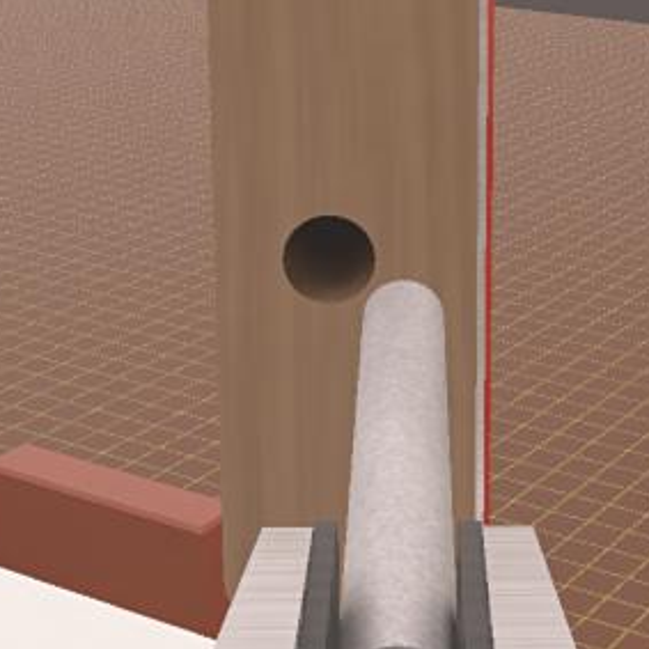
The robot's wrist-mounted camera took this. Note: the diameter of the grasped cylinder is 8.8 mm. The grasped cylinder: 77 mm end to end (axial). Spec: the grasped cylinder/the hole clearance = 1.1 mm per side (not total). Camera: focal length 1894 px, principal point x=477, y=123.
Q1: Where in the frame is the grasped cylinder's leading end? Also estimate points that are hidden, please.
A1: x=403, y=318
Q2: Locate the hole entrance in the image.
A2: x=329, y=259
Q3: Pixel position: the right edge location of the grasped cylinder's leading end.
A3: x=443, y=321
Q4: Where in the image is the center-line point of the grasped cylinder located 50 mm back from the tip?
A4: x=399, y=525
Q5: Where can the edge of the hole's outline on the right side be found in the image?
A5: x=375, y=263
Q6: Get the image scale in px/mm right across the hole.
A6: 8.6
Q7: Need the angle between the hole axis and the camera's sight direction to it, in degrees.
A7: 18.4°
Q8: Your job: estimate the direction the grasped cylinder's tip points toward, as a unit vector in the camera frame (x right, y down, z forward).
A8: [-0.03, -0.24, 0.97]
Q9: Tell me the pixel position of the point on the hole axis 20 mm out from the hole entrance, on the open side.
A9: x=320, y=318
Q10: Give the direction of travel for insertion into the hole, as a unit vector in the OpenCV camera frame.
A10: [-0.03, -0.24, 0.97]
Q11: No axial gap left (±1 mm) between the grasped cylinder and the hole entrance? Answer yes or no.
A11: No
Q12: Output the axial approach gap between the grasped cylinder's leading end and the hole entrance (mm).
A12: 16 mm
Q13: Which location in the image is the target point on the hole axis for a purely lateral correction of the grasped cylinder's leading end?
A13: x=322, y=307
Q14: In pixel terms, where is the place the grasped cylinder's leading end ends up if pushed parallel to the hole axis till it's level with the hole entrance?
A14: x=404, y=270
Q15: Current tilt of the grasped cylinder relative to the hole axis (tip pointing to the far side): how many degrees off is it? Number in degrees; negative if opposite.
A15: 0.0
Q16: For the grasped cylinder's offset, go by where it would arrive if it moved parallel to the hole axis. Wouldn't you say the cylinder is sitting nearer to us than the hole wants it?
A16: No
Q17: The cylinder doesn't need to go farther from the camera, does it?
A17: No, it doesn't.
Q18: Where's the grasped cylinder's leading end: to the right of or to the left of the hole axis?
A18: Right
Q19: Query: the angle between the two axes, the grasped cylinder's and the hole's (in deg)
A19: 0.0°
